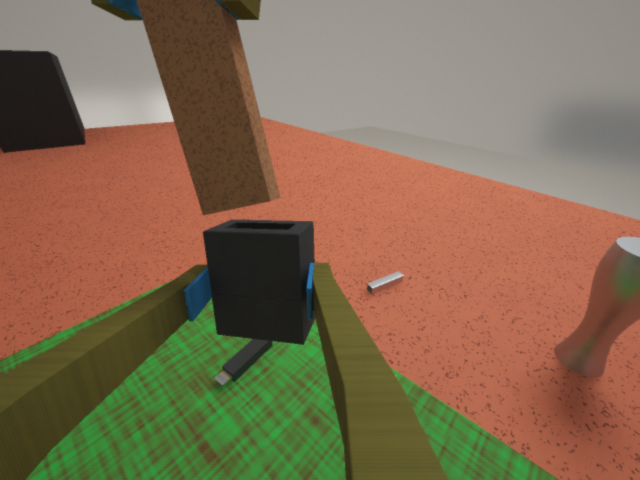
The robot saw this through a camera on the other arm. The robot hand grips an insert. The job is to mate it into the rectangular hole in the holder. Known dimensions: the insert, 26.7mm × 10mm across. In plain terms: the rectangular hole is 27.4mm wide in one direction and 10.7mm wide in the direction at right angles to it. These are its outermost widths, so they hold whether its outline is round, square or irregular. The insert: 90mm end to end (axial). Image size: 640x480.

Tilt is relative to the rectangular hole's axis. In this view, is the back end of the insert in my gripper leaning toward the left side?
Yes
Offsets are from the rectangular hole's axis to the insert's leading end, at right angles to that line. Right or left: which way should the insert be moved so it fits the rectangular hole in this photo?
right
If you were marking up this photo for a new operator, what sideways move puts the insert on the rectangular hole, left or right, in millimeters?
Right, 6 mm
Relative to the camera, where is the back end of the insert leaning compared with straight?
Away from the camera
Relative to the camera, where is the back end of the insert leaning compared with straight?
Away from the camera
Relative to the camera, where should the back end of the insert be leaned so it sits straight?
Toward the camera
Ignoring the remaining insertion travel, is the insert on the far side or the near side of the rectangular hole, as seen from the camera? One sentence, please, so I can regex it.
It is on the near side.
